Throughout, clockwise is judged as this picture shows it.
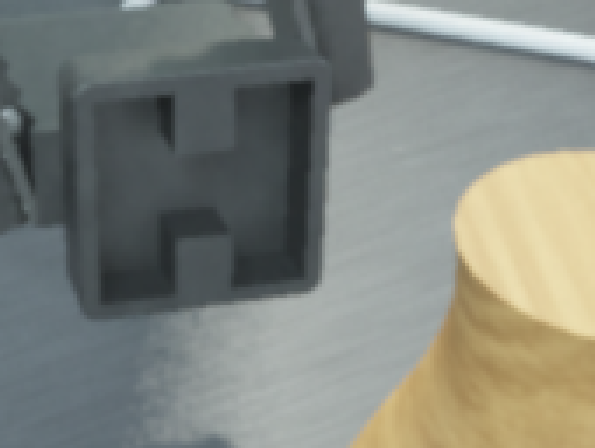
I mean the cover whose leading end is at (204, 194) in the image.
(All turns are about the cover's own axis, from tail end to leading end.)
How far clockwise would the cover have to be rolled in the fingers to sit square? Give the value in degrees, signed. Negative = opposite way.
-16
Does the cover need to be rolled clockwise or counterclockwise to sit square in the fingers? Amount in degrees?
16° counterclockwise
